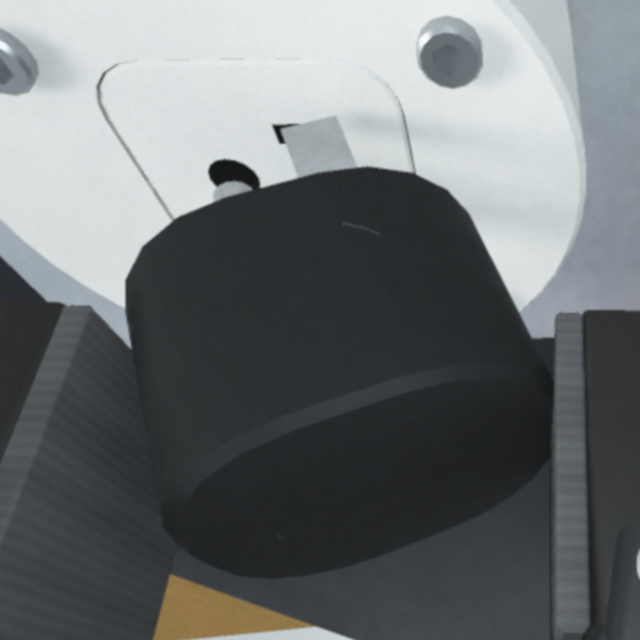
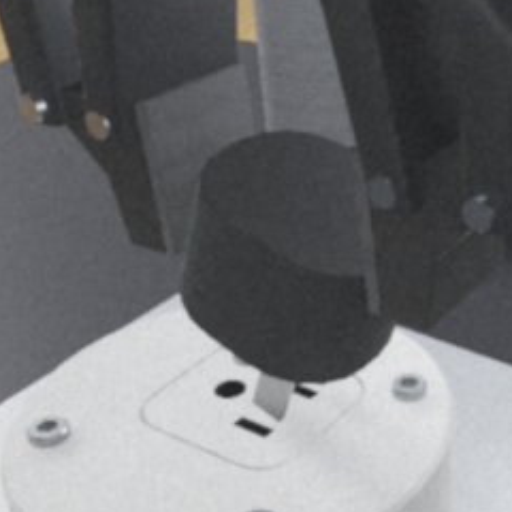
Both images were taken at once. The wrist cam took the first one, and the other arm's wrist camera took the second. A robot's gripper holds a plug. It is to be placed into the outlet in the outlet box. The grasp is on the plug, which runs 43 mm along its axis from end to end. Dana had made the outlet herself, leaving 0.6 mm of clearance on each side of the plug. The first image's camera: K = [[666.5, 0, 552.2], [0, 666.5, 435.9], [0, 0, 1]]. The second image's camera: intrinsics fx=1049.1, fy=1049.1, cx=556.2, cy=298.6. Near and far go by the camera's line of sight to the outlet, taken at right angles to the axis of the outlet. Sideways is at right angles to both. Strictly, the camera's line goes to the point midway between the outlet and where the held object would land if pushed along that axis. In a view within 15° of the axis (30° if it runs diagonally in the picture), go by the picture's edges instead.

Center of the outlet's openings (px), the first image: (282, 177)
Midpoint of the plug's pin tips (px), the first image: (283, 182)
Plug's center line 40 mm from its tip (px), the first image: (378, 460)
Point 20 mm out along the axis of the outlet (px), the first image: (259, 304)
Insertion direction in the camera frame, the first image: [-0.06, -0.89, 0.45]
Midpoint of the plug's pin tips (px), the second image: (269, 377)
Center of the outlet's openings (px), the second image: (254, 399)
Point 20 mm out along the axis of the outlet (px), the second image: (243, 308)
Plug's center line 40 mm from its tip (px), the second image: (315, 215)
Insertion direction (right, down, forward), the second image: [-0.05, 0.84, 0.54]
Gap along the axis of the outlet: 3.8 mm
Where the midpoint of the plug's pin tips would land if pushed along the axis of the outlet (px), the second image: (271, 394)
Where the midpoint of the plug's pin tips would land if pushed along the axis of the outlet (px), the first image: (287, 159)

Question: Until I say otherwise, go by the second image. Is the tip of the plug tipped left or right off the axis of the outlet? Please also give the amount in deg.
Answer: Left, 14°

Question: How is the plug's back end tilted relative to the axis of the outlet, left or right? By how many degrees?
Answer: Right, 14°

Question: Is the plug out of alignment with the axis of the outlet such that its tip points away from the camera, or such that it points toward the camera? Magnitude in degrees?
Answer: Away, 14°

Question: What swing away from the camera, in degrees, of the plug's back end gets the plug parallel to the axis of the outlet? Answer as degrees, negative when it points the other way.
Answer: 14

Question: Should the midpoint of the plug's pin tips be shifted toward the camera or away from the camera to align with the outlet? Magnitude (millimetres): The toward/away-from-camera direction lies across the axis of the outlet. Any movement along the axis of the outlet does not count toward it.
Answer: Toward, 0.9 mm

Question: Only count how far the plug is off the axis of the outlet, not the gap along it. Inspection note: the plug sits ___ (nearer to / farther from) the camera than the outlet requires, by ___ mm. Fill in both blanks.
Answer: Farther from, 0.9 mm

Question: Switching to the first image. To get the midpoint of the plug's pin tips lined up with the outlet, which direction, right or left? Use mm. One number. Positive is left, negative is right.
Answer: 0.2
